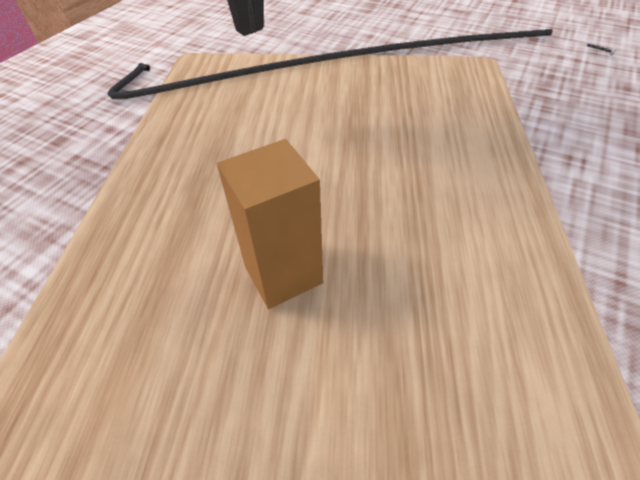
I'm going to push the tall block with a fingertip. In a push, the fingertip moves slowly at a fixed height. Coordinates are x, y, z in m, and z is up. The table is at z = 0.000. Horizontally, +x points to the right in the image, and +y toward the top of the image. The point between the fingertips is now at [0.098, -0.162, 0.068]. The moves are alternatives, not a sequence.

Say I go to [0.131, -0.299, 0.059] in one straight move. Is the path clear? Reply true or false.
false

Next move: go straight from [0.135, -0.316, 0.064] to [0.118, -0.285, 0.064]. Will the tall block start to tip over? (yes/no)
yes

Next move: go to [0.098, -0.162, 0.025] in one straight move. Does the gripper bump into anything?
No
